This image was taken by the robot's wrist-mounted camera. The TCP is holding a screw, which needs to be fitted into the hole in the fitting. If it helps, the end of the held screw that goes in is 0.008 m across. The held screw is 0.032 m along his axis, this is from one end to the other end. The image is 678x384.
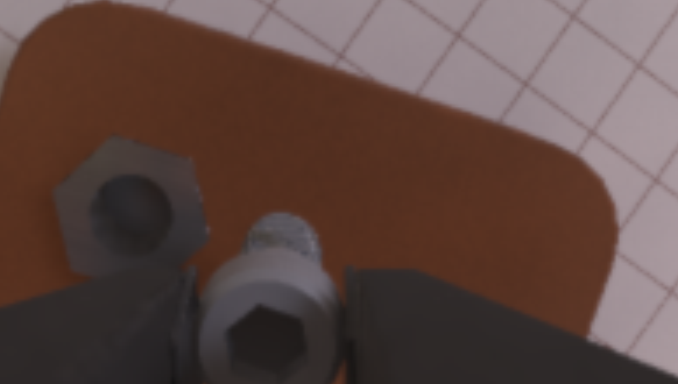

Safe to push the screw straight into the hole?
Not yet. Swing the screw's rear end 3° right and 5° up in the image, pivoting on its tip. Shift the screw 15.6 mm left and 2.7 mm up in the image. Then slide it straight in.
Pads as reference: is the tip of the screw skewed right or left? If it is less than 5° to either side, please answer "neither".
neither
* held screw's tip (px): (281, 250)
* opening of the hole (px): (130, 215)
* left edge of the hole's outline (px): (88, 216)
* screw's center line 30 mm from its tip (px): (267, 340)
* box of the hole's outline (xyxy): [89, 174, 172, 257]
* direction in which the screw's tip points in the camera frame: [-0.01, -0.26, 0.97]
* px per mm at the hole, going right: 9.5
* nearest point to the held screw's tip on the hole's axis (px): (124, 225)
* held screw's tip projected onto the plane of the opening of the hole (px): (279, 239)
